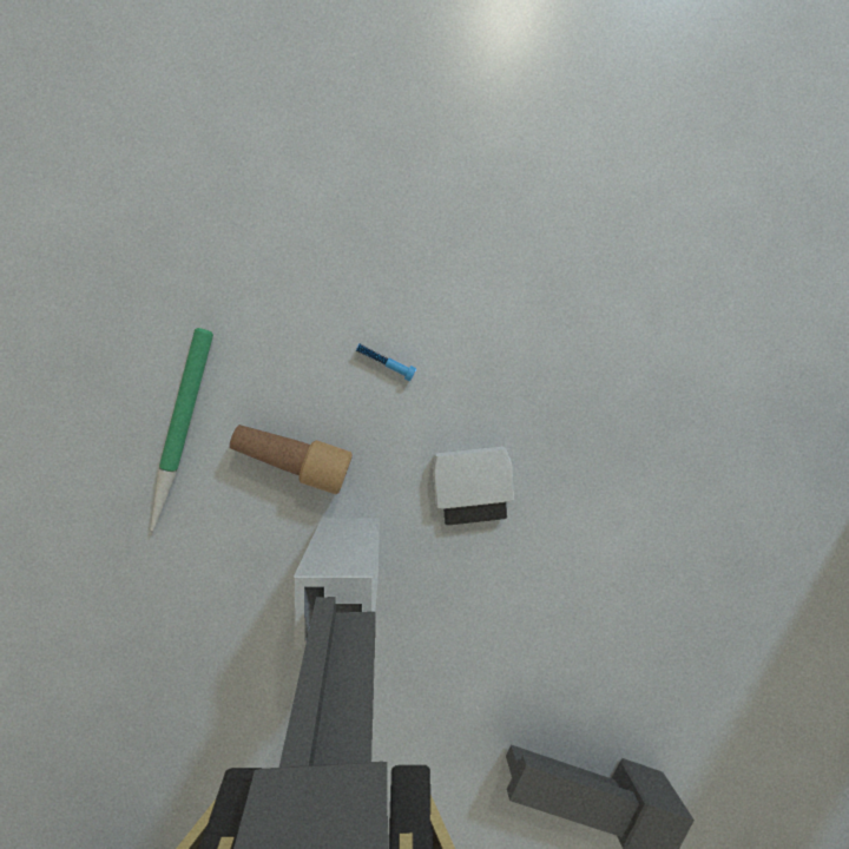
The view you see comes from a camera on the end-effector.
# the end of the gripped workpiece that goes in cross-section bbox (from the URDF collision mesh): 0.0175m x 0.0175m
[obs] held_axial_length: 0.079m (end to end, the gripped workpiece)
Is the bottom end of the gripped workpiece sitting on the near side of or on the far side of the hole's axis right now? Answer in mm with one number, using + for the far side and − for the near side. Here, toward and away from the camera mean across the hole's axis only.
-1.2
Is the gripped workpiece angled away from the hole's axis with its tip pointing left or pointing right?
Left
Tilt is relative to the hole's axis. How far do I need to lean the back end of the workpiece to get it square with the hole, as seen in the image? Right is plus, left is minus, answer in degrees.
-3°
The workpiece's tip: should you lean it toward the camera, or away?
away
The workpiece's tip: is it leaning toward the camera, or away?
toward
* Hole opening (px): [333, 613]
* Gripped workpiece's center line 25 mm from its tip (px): [338, 687]
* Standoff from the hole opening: 4.7 mm
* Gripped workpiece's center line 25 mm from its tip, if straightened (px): [336, 673]
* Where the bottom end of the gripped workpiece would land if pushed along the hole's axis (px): [348, 612]
